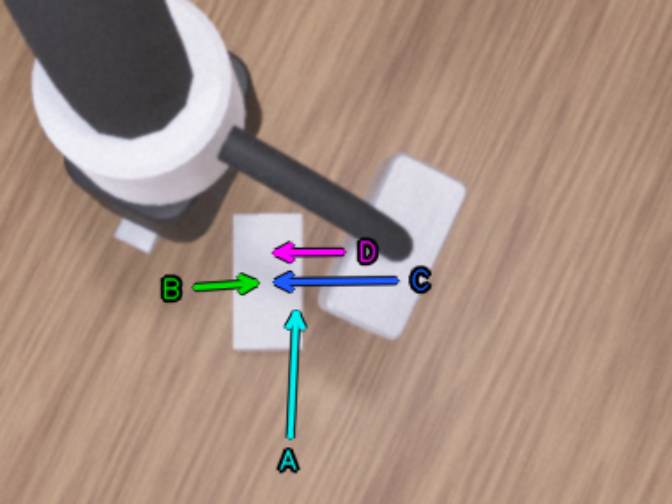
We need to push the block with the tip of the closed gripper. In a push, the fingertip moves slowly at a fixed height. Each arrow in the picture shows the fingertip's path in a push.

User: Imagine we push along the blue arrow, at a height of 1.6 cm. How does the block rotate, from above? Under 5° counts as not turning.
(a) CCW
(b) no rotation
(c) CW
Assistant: b
